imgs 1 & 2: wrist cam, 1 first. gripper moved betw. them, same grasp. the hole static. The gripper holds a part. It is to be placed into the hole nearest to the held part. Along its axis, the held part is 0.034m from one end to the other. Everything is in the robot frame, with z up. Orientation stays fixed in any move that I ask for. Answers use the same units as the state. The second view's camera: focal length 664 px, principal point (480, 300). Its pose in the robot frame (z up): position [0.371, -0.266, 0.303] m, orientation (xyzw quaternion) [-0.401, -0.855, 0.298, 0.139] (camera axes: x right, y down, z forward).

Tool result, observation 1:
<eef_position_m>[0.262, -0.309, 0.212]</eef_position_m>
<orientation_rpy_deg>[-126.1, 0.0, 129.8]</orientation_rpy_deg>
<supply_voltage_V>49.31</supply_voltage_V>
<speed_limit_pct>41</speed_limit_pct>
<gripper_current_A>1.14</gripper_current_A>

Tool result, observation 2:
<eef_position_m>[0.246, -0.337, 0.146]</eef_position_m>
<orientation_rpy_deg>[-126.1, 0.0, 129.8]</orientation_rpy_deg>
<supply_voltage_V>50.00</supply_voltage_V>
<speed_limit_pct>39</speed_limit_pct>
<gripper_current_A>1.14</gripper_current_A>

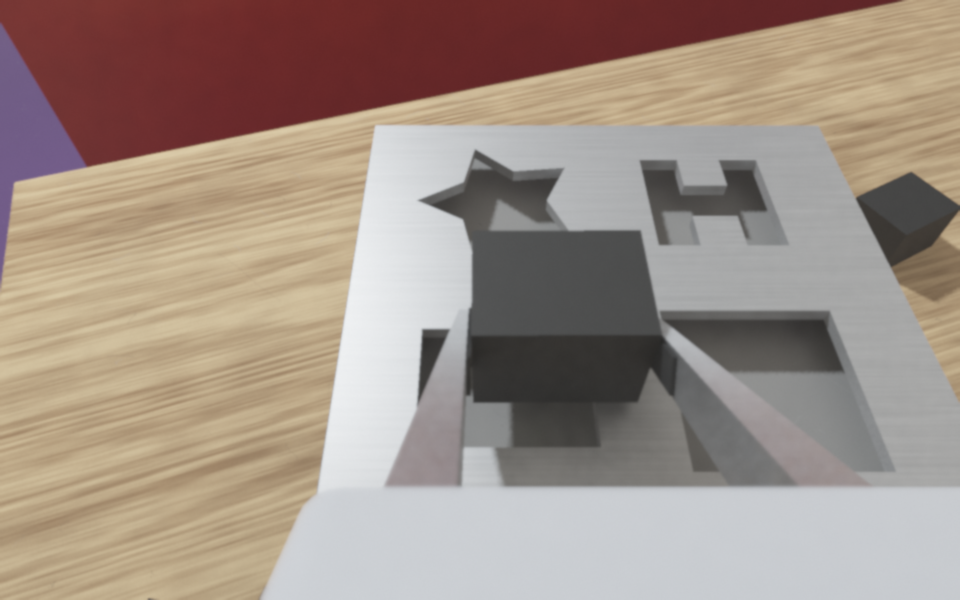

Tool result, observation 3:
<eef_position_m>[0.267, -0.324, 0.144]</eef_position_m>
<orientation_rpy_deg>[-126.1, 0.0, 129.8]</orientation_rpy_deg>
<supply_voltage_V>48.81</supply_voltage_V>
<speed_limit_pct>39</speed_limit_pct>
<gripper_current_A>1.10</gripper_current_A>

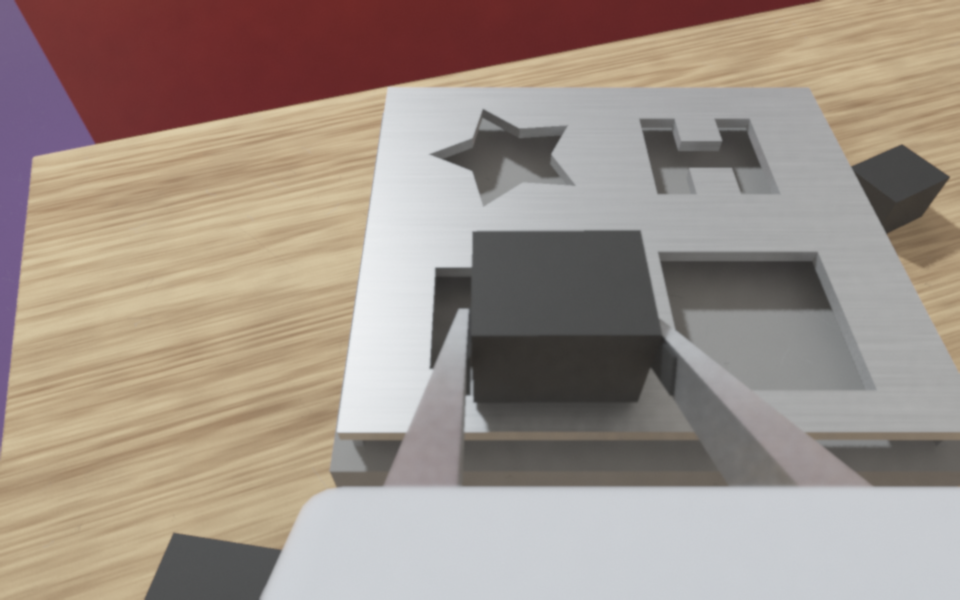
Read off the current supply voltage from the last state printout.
48.81 V

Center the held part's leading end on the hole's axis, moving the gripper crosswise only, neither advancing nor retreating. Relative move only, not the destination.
[-0.004, -0.018, 0.000]

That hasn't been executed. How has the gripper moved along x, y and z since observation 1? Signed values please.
[0.005, -0.015, -0.068]

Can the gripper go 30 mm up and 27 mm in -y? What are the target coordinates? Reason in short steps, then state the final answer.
Now at [0.267, -0.324, 0.144]
Move by [0.000, -0.027, 0.030]
x: 0.267 + 0.000 = 0.267
y: -0.324 - 0.027 = -0.351
z: 0.144 + 0.030 = 0.174
Answer: [0.267, -0.351, 0.174]
